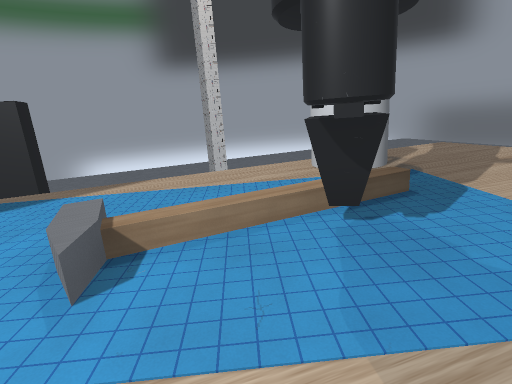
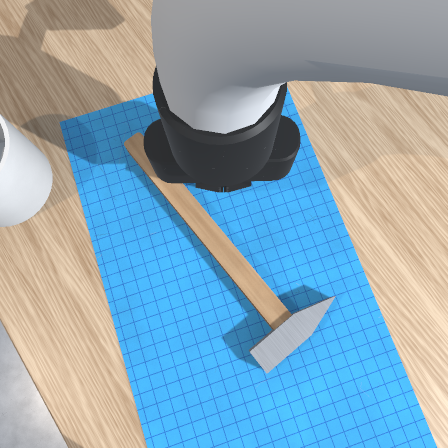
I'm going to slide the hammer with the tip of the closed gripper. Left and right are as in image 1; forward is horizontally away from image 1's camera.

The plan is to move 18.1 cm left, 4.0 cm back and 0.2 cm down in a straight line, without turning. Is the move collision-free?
No.
